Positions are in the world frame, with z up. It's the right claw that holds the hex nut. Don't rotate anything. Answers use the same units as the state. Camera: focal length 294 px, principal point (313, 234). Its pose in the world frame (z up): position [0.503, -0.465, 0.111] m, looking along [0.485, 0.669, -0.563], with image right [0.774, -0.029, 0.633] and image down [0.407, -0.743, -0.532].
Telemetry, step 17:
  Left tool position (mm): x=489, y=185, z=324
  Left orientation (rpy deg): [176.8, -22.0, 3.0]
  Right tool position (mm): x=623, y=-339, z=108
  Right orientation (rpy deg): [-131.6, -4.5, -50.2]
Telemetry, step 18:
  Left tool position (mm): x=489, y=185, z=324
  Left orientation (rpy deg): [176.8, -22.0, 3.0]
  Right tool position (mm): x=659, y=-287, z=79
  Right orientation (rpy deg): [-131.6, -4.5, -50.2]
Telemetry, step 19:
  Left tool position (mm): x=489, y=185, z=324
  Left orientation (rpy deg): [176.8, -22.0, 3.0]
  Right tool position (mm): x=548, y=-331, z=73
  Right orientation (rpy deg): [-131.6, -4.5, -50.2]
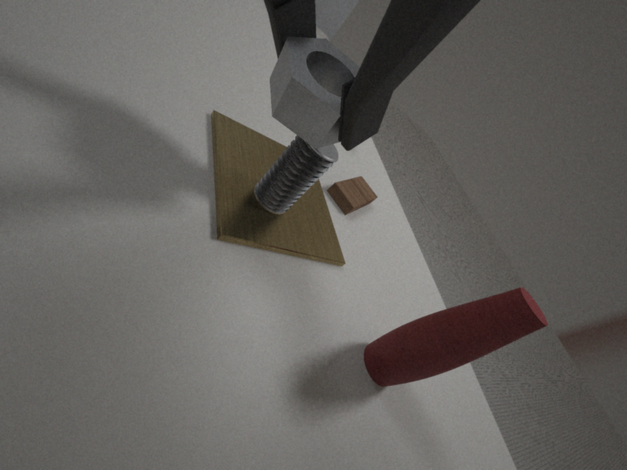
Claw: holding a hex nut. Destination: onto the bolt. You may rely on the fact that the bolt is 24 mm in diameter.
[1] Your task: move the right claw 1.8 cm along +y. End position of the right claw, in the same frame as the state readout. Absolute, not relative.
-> x=548, y=-313, z=73
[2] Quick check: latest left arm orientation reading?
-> [176.8, -22.0, 3.0]
